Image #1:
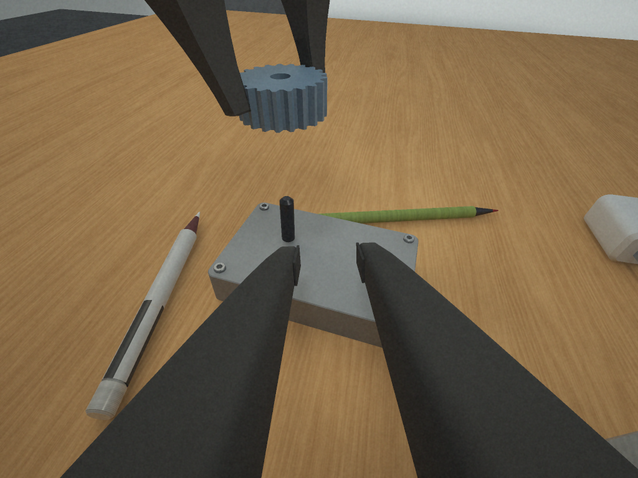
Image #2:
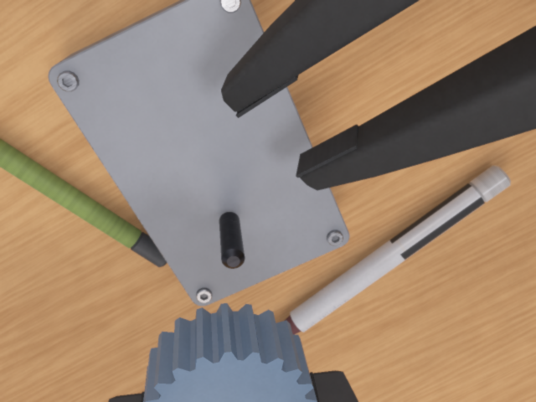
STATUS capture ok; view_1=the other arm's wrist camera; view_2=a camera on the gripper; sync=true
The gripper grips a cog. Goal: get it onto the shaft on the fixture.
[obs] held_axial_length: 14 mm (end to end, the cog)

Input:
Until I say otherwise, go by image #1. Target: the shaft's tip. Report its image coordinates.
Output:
(286, 198)
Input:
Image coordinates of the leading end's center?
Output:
(283, 114)
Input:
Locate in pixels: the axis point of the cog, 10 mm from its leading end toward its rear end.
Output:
(281, 88)
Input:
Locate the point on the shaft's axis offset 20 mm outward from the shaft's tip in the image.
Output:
(284, 160)
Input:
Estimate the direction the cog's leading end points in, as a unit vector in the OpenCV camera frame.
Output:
[0.01, 0.72, 0.69]
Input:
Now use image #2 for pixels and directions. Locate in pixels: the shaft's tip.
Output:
(233, 261)
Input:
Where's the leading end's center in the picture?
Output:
(227, 364)
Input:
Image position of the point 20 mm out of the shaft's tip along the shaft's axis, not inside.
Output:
(237, 303)
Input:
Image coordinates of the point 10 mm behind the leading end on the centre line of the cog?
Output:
(229, 400)
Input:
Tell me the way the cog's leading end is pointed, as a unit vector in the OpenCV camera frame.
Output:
[-0.13, -0.46, 0.88]
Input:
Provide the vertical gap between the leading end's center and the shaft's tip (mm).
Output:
38.5 mm
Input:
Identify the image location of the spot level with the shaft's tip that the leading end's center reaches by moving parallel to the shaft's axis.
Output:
(221, 271)
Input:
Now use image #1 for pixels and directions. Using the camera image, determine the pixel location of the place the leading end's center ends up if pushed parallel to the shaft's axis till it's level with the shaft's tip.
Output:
(287, 192)
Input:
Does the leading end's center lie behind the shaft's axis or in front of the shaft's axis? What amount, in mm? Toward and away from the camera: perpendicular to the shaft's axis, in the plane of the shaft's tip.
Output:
Behind, 4.7 mm
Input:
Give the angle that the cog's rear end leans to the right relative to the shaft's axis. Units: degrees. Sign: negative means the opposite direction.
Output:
-2
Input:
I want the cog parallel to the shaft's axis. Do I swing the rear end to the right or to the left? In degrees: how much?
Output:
Right, 2°
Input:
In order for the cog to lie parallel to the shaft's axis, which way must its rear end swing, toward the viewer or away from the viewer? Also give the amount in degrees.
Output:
Toward, 1°
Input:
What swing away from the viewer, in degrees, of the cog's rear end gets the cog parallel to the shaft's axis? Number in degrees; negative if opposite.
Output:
-1
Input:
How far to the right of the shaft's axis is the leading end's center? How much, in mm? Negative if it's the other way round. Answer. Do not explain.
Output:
0.4
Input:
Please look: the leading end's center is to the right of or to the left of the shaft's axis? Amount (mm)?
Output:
Right, 0.4 mm
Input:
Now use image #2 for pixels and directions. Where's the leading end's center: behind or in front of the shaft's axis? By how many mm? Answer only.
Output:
Behind, 3.0 mm
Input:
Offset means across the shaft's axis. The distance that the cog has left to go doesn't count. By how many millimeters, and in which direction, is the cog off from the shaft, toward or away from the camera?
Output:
3.0 mm away from the camera
